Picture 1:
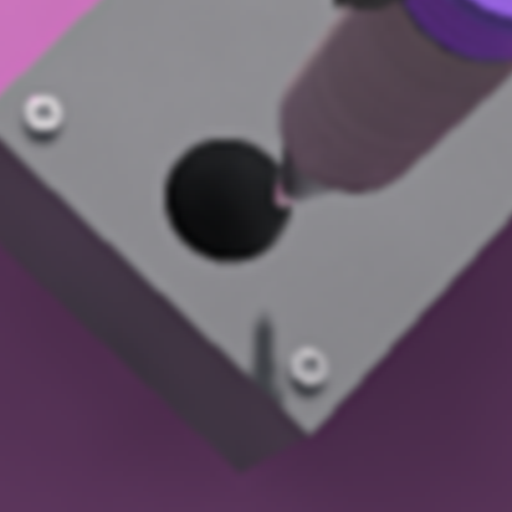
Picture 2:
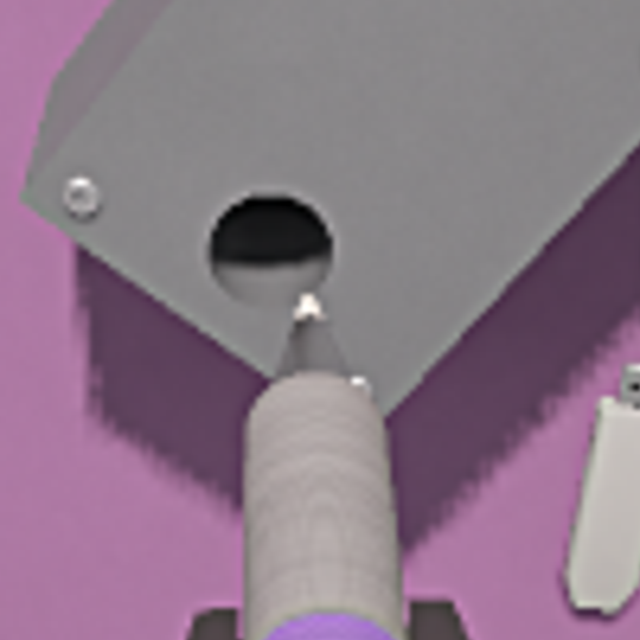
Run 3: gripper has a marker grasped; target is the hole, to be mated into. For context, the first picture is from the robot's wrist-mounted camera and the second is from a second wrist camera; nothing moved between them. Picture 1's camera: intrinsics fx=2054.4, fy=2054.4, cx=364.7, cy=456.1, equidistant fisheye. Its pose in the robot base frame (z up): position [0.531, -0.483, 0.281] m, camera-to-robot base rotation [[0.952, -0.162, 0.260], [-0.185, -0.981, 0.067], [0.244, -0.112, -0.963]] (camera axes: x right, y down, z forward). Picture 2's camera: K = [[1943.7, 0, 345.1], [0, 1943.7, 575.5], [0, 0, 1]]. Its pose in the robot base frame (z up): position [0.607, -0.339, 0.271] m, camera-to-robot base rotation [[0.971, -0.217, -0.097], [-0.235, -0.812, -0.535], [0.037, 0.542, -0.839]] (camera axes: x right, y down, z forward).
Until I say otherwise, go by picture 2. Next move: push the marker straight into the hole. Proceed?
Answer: Not yet. Move the marker 0.0045 m left and 0.0020 m toward the camera. Then push it straight in.
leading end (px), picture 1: [281, 199]
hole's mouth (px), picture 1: [227, 199]
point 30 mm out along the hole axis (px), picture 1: [279, 134]
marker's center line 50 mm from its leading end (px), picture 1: [393, 74]
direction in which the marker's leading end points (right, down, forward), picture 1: [-0.24, 0.11, 0.96]
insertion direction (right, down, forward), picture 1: [-0.24, 0.11, 0.96]
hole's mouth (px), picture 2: [270, 252]
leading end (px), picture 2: [308, 300]
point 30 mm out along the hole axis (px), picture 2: [271, 360]
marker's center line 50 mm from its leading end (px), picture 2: [319, 513]
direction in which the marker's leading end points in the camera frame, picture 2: [-0.04, -0.54, 0.84]
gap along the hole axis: 0.0101 m
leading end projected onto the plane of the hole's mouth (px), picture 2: [307, 266]
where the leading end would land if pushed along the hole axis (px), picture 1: [264, 219]

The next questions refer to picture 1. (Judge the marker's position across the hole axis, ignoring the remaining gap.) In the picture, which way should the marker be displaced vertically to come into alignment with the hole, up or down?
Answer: Up
